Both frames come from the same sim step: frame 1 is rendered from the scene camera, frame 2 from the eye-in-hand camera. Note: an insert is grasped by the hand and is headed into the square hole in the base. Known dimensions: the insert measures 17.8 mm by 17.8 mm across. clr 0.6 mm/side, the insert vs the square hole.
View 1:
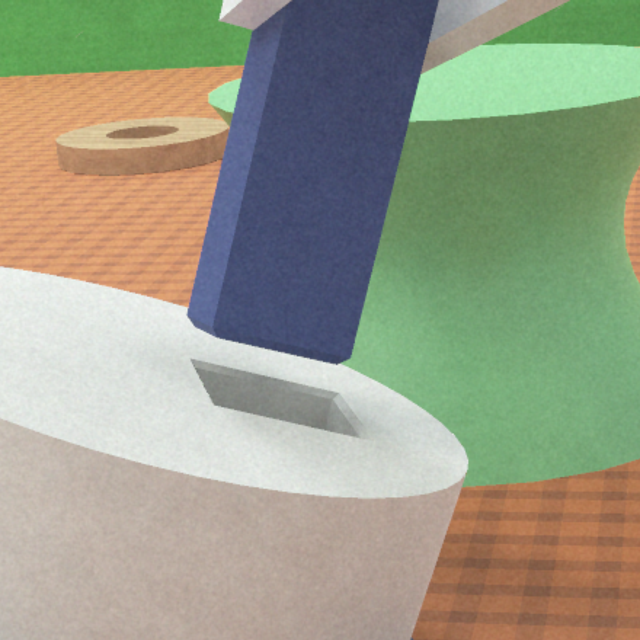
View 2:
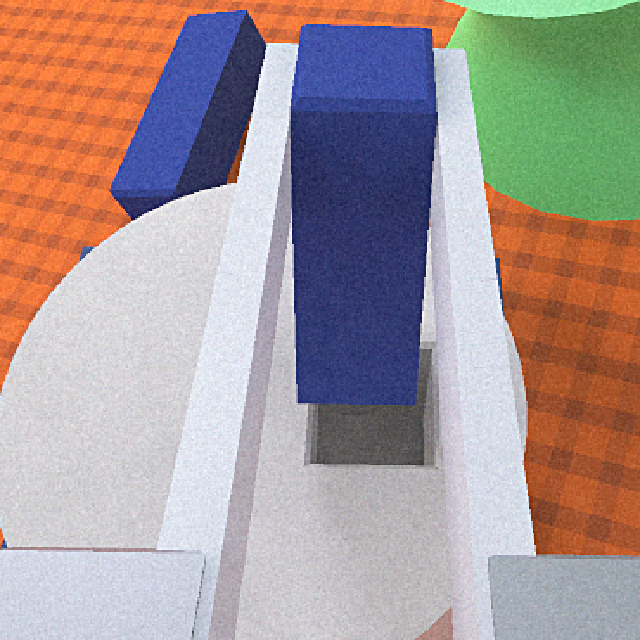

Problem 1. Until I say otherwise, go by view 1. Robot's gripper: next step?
Tilt the insert's back end 3 deg right and 9 deg closer to the camera, pivoting on its tip. Move the insert 4 mm right and 3 mm closer to the camera. Then guide it straight in.
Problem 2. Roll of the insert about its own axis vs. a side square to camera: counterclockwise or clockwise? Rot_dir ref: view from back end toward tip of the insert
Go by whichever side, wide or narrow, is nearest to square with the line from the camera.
Counterclockwise
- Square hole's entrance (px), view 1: (279, 398)
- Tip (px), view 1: (263, 345)
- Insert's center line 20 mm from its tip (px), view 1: (301, 189)
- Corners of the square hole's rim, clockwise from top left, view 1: (196, 361), (334, 393), (367, 438), (219, 404)
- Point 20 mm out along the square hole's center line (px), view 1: (325, 246)
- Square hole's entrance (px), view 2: (374, 401)
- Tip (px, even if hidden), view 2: (357, 359)
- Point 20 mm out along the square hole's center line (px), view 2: (378, 337)
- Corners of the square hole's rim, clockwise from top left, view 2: (317, 343), (432, 346), (435, 463), (309, 461)
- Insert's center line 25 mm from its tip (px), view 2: (360, 247)
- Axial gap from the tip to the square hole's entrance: 5 mm
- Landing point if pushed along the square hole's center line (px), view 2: (357, 375)
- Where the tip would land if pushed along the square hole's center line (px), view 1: (252, 384)
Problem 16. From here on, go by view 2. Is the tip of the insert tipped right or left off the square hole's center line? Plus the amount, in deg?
1 deg right
